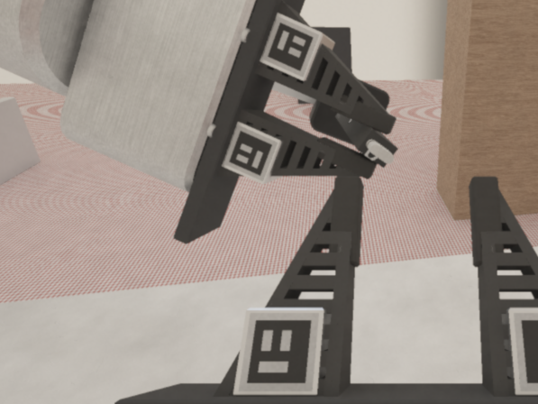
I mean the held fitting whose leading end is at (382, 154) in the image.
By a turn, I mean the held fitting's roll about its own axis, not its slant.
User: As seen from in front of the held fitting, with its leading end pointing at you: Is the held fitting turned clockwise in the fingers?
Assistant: yes
